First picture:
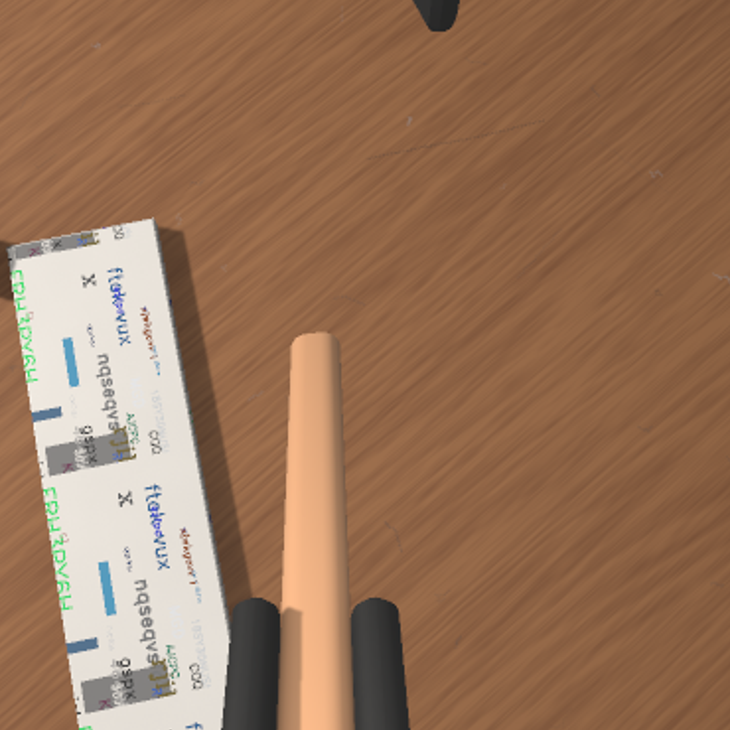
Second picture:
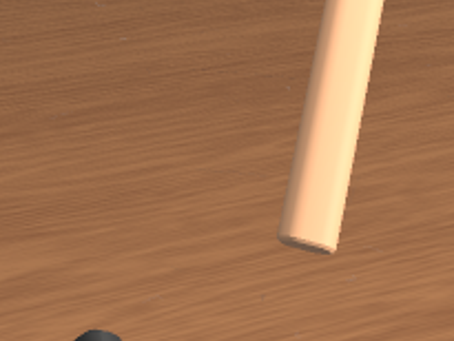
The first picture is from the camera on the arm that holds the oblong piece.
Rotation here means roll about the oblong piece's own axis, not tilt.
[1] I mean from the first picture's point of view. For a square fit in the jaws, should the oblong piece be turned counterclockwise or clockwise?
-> clockwise
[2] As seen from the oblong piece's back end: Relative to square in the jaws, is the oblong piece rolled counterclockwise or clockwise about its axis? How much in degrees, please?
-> counterclockwise, 7°
